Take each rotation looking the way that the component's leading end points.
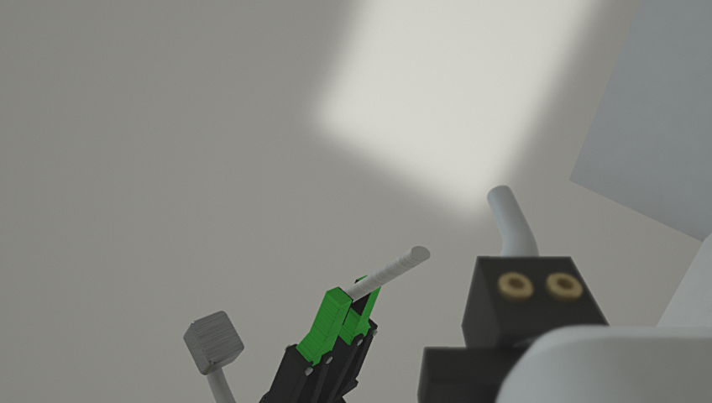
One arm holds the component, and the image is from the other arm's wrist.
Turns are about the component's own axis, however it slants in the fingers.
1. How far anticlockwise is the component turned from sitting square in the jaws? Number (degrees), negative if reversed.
+10.0
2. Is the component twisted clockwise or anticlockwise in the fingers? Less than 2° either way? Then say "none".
Anticlockwise
